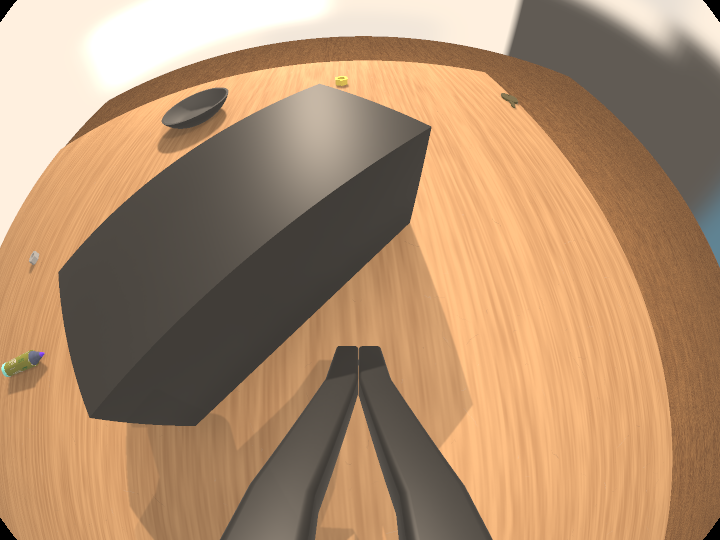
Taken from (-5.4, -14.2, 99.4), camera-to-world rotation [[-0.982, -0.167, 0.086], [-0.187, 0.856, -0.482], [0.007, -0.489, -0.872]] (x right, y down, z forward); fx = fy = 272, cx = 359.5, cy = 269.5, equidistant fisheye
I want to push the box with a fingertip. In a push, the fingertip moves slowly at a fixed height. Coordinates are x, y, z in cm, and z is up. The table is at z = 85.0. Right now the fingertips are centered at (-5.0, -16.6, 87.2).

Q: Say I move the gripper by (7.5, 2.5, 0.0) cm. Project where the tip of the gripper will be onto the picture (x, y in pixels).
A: (199, 366)

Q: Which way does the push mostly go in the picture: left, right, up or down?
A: left

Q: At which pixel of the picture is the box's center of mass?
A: (244, 239)

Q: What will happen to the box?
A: It slides, and turns clockwise by about 10° (seen from above).

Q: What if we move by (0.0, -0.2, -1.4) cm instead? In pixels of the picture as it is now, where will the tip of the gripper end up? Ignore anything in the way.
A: (359, 356)
